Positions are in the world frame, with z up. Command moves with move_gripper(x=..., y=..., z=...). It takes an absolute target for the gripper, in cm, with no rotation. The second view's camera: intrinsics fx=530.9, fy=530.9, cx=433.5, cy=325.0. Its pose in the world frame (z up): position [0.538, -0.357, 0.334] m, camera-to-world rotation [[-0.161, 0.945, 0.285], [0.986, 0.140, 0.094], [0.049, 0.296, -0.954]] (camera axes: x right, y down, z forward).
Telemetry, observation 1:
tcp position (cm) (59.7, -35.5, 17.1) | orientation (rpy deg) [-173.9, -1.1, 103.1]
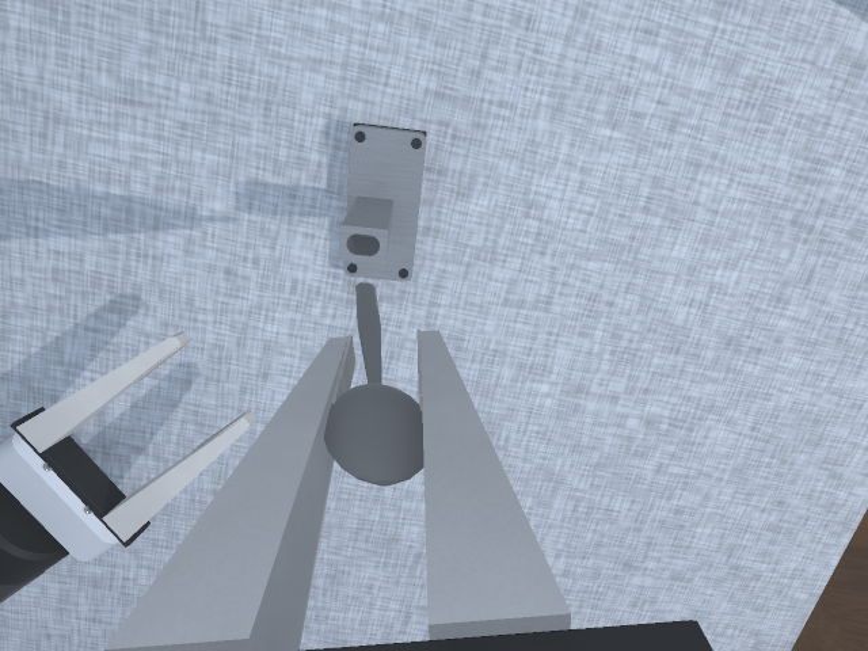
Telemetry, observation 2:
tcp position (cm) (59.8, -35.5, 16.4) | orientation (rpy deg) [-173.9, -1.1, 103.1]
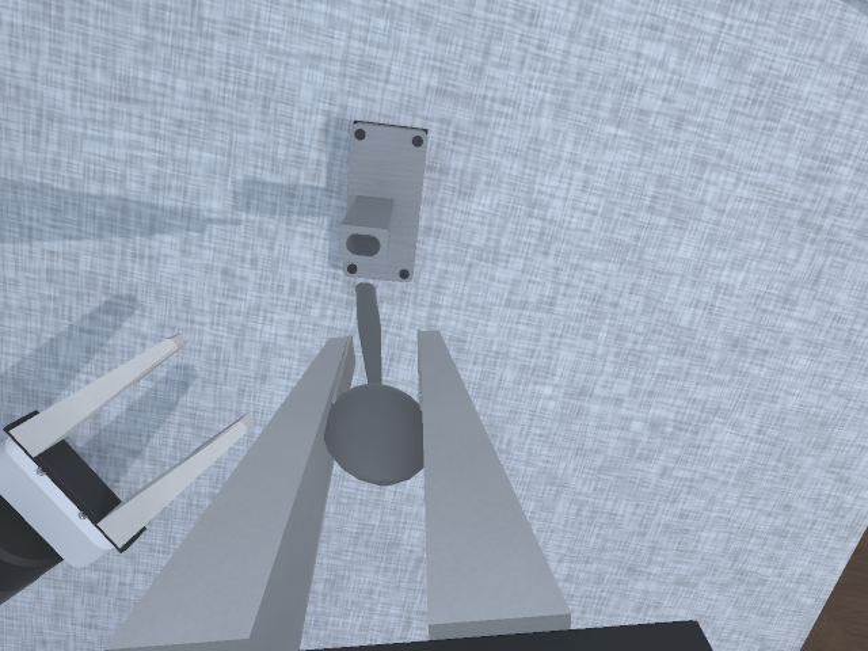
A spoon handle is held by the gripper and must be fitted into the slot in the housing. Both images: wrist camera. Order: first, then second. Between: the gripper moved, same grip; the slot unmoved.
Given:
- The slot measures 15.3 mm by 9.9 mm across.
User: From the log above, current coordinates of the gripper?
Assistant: (59.8, -35.5, 16.4)
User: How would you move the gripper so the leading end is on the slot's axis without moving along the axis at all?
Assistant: move_gripper(x=58.5, y=-35.9, z=16.5)
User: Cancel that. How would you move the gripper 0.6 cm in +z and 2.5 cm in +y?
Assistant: move_gripper(x=59.8, y=-33.0, z=17.0)
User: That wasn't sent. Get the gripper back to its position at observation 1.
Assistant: move_gripper(x=59.7, y=-35.5, z=17.1)
